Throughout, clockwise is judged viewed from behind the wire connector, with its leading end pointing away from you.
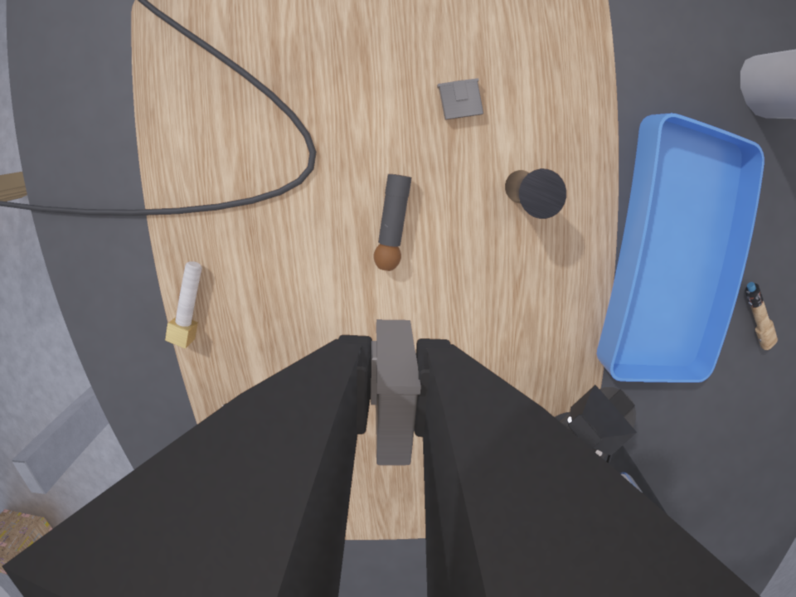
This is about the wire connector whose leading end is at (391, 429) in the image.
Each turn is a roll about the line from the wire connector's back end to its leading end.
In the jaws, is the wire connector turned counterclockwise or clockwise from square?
counterclockwise

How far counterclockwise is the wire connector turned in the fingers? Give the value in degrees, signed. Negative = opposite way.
4

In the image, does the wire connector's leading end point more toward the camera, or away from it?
away
